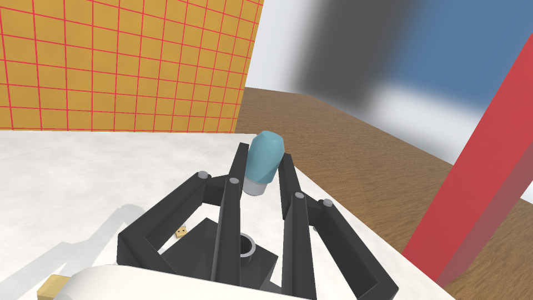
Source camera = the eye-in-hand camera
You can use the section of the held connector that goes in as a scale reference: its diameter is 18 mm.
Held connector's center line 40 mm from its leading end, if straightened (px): (265, 139)
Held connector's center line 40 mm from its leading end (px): (270, 141)
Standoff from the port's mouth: 33.9 mm
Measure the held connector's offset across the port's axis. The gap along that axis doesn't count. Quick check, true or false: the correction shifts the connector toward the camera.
True
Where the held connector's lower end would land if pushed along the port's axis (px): (240, 228)
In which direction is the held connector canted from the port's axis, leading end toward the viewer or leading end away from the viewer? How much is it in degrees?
Toward, 1°
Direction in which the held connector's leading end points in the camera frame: [-0.34, 0.87, 0.36]
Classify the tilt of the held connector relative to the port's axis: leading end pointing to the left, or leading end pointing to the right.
Left
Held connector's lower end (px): (250, 190)
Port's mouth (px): (239, 243)
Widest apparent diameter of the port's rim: 27 px
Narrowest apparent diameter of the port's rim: 19 px
